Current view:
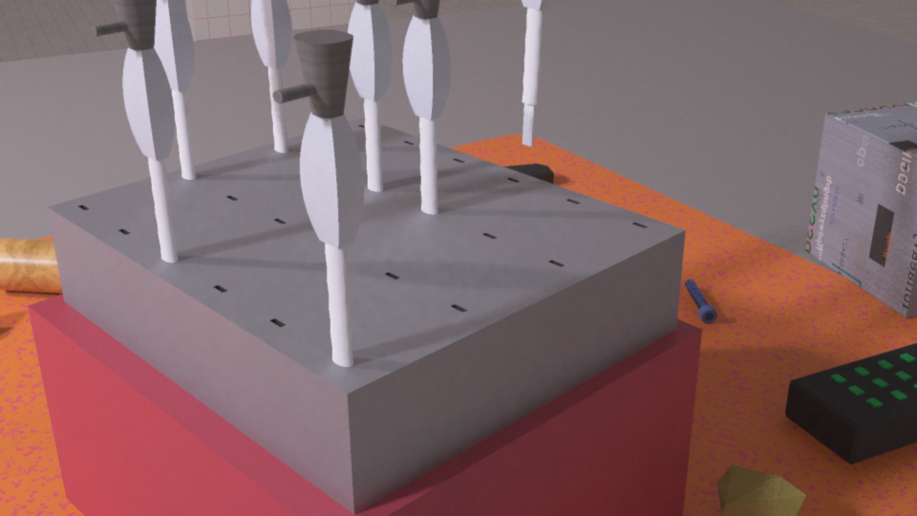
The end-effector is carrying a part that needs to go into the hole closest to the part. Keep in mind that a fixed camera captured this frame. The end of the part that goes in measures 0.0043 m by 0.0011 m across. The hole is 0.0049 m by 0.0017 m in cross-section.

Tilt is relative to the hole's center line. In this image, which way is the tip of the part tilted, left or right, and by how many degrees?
Left, 2 degrees
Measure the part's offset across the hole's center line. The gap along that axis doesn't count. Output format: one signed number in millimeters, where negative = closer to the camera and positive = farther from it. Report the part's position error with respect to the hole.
4.6
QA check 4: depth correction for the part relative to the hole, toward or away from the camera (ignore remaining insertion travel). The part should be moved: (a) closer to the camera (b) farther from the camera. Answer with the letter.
a
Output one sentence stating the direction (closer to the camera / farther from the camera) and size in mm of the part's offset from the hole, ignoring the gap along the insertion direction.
The part is 4.6 mm farther from the camera.
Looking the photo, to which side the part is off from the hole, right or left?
Right
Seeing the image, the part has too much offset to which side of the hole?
The right
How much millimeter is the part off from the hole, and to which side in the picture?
4.5 mm to the right
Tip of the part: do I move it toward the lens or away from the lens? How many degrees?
Away from the lens, 3°
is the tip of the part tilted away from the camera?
no
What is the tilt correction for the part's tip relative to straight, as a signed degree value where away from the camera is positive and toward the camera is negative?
+3°
